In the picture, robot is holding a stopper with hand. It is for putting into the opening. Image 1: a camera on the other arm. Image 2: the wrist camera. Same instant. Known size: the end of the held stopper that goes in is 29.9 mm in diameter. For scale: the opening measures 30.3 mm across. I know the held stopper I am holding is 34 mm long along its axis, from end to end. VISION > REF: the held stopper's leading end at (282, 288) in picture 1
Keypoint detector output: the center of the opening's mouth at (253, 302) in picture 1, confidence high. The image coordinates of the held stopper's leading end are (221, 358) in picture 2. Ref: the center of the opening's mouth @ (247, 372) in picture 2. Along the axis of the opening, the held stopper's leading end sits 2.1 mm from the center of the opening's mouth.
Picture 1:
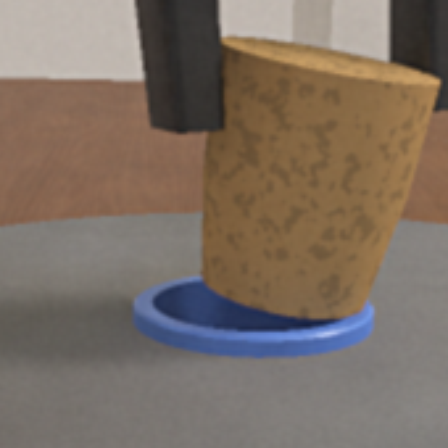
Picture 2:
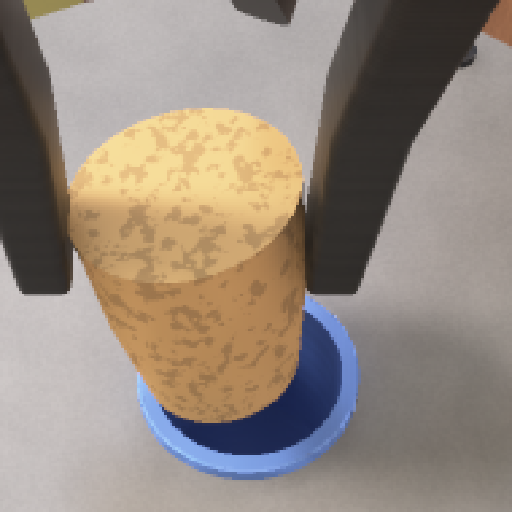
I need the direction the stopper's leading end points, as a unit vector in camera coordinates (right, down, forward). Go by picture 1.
[-0.18, 0.94, 0.29]
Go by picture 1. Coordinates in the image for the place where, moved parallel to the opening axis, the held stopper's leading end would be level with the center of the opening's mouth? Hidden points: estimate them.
(282, 302)
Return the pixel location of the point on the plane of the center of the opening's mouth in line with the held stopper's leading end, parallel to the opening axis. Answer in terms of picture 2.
(221, 366)
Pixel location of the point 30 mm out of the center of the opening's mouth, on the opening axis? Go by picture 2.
(246, 249)
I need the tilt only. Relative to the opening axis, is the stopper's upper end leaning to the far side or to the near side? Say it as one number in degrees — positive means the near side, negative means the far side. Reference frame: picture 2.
-6
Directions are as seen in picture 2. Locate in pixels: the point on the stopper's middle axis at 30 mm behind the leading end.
(187, 216)
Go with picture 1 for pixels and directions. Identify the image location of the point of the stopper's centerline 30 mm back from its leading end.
(323, 90)
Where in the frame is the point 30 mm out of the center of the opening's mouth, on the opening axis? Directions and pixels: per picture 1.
(259, 100)
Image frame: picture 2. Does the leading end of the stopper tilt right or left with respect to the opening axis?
Right
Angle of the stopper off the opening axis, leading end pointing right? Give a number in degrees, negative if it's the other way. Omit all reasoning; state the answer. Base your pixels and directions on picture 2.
+7
